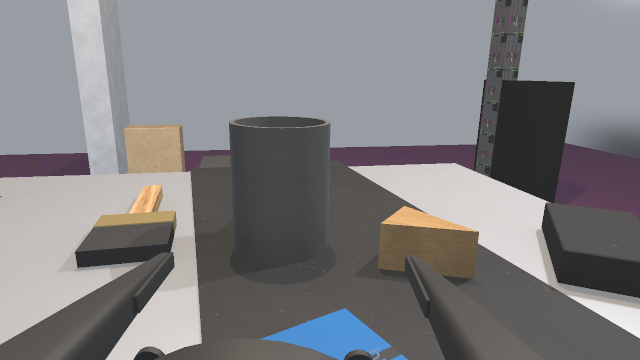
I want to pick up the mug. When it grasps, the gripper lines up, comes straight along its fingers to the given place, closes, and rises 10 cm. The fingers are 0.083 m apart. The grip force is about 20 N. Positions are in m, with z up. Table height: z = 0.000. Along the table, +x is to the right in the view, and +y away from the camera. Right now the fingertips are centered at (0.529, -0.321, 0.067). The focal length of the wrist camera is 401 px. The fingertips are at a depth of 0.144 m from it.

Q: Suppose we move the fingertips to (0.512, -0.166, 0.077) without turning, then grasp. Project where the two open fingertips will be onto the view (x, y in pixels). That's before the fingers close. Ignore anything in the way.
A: (224, 149) and (338, 151)

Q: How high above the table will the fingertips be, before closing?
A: 0.077 m

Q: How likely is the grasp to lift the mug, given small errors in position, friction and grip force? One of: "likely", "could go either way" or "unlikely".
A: likely

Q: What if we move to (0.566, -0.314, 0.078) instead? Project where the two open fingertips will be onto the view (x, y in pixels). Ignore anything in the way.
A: (276, 223) and (501, 226)

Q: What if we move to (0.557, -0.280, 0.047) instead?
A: (266, 258) and (443, 260)

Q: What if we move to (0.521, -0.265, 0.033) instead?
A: (201, 269) and (361, 271)

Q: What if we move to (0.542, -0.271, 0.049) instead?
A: (237, 247) and (406, 249)

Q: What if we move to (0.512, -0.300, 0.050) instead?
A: (154, 271) and (350, 274)

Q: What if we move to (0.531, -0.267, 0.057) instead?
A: (217, 227) and (384, 230)

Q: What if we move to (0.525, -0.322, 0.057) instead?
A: (164, 283) and (392, 286)
